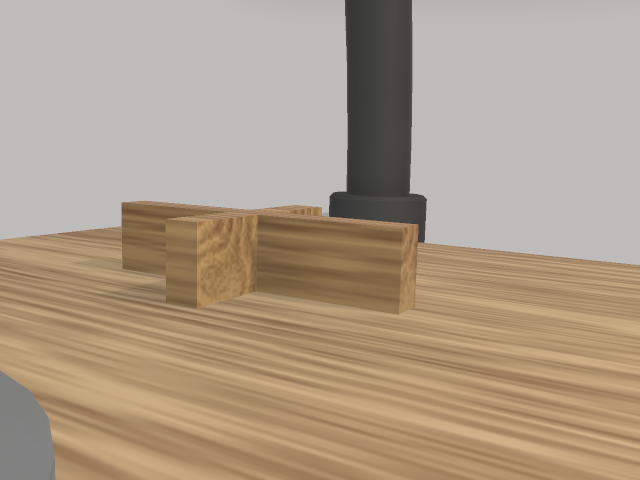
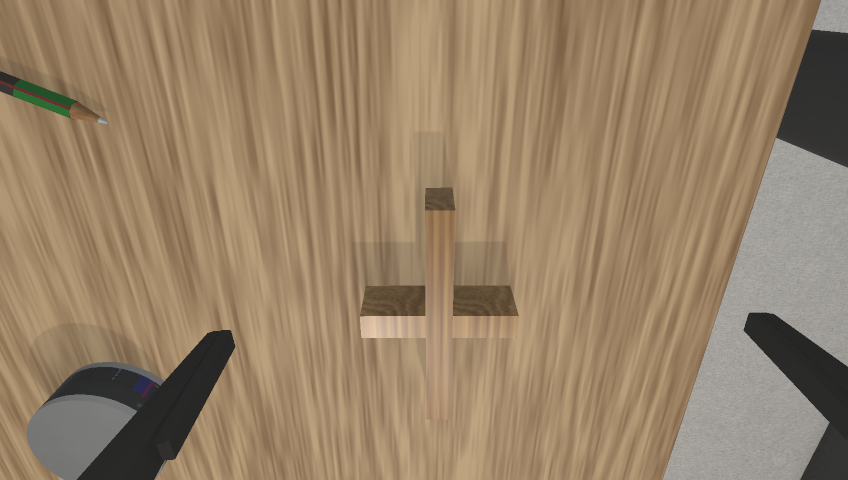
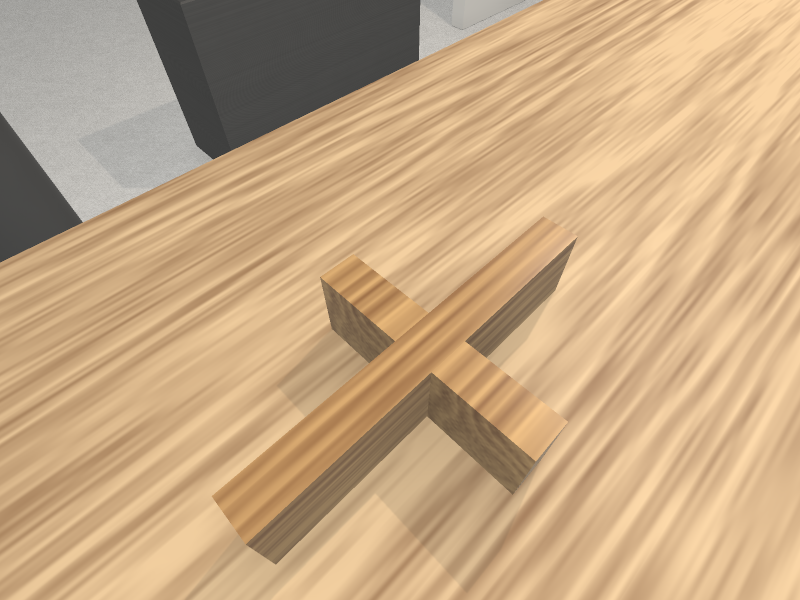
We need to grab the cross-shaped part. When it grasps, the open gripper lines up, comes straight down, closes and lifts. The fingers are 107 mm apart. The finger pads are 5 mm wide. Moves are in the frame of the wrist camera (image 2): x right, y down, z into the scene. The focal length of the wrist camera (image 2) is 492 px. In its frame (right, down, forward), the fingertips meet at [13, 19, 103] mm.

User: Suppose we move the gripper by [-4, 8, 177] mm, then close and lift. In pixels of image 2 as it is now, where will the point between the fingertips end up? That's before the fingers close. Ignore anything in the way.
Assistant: [440, 286]

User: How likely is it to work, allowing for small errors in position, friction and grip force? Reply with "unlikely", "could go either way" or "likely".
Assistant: likely

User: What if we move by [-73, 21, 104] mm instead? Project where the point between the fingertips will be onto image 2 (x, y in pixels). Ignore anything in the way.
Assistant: [281, 335]

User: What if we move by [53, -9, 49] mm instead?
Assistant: [638, 271]

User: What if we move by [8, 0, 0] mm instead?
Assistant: [524, 329]

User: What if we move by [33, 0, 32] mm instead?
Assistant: [591, 308]

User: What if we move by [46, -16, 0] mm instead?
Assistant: [704, 252]

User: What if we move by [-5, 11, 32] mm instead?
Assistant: [452, 346]

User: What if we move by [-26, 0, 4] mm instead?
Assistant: [364, 325]
